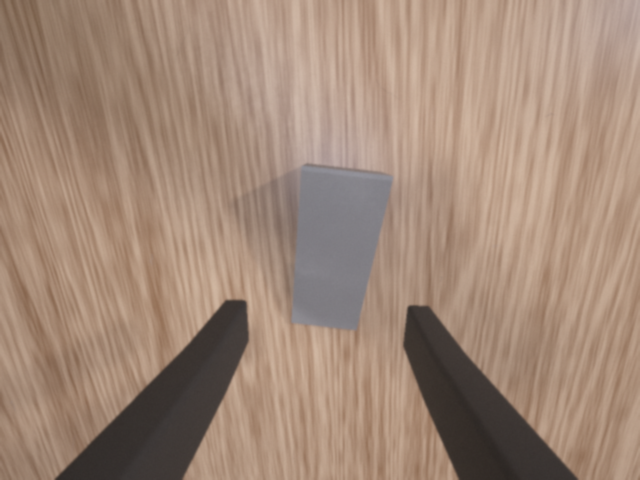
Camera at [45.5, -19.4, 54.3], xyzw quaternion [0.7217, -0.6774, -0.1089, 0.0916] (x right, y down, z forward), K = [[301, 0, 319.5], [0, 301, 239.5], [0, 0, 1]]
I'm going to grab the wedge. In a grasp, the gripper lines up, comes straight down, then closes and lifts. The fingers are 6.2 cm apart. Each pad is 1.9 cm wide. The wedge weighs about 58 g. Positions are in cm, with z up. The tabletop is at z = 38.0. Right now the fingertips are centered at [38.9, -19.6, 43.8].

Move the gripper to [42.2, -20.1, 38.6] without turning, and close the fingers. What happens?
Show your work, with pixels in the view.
Open fingertips: [282, 215] and [399, 218]
Their height above the table: 0.6 cm
Way in: clear.
The fingers overlap it by 2.1 cm from their tips.
Width at the pads: 4.0 cm
Once gripped, the pads press on it about 5° from head-on.
Weight: about 58 g
Center of mass: [336, 234], 0.9 cm horizontally from the middle of where it's gripped
The pads can hold that.
Answer: It's held firmly, and lifts cleanly.

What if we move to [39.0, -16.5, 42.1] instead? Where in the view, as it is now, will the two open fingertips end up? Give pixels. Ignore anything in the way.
[189, 295] and [326, 299]

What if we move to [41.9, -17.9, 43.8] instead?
[200, 247] and [368, 252]
